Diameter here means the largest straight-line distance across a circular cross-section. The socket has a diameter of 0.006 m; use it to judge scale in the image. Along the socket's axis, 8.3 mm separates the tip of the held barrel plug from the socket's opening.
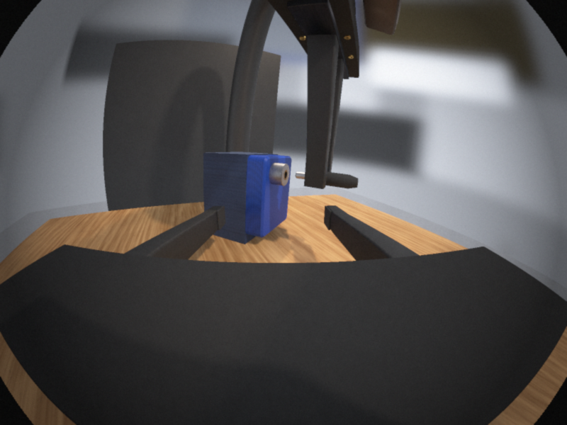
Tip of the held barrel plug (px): [296, 175]
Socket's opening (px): [285, 174]
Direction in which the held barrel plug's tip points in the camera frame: [-0.91, -0.17, 0.37]
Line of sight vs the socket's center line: 70 degrees
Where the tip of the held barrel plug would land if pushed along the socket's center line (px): [286, 173]
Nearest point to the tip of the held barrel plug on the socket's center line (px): [295, 176]
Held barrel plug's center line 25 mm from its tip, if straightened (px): [326, 179]
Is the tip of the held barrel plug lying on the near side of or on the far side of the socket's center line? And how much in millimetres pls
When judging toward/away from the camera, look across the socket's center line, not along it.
Hard to tell from this view: probably between 4.0 mm to the near side and 6.0 mm to the far side. A closer look or another angle would help.
